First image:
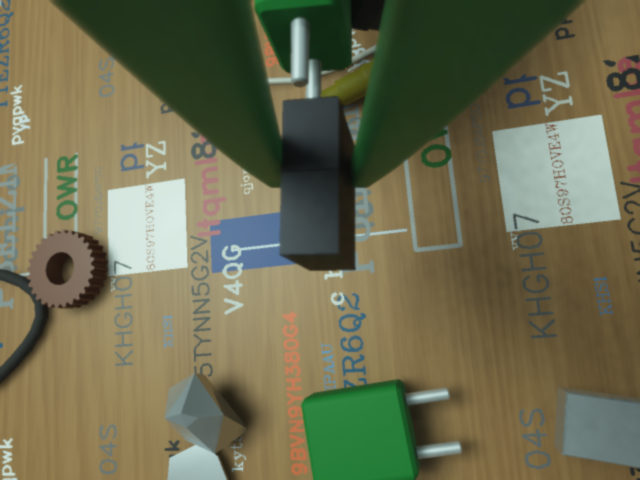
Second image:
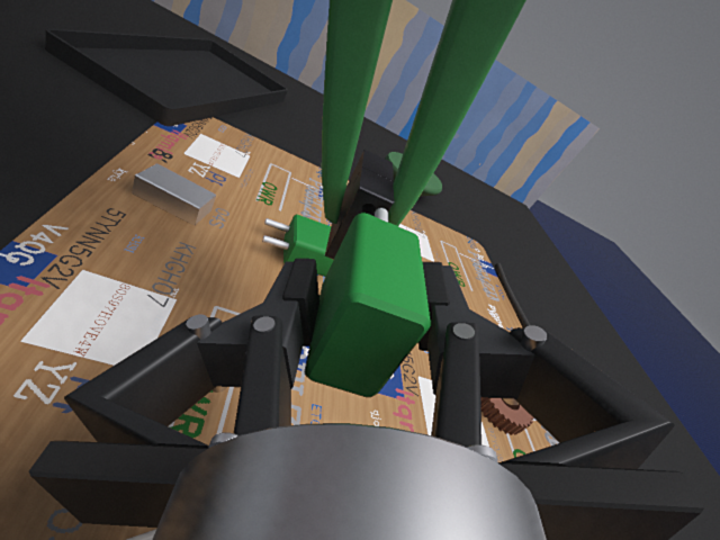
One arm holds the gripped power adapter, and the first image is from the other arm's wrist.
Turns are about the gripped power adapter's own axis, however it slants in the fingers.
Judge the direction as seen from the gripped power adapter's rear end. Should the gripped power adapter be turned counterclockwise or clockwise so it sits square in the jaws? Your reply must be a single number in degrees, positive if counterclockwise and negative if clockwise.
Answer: +23.6

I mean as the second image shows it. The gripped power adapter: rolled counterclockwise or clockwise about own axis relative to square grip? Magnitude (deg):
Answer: 23.6° clockwise

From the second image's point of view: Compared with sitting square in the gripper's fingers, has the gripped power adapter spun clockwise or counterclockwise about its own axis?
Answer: Clockwise
